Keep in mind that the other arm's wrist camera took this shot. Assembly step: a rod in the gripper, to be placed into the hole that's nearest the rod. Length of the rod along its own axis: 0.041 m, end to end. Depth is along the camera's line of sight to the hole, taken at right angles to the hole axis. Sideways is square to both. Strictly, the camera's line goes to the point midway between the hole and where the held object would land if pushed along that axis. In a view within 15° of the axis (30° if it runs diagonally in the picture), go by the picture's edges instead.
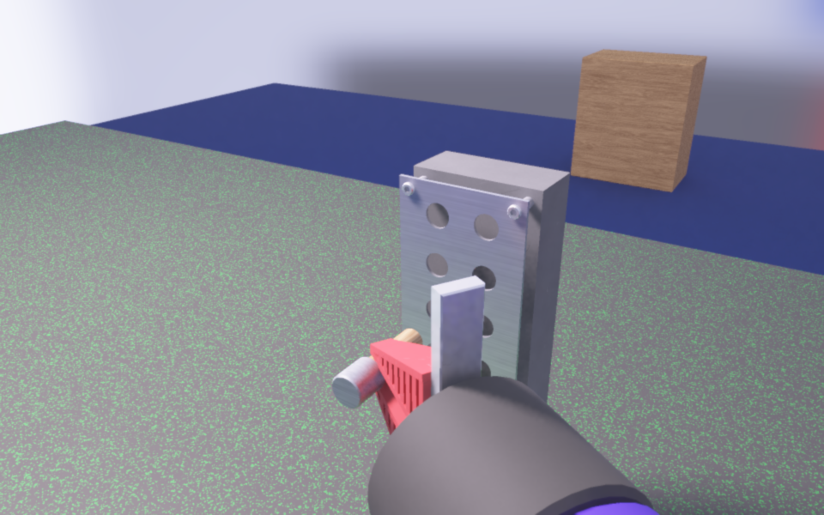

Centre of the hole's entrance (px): [483, 278]
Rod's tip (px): [412, 339]
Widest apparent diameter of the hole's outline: 27 px
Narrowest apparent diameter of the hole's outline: 21 px
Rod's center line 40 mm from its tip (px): [348, 390]
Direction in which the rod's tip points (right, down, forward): [0.56, -0.35, 0.75]
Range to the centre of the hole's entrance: 30.2 cm
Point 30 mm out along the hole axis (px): [450, 305]
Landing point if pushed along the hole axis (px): [485, 280]
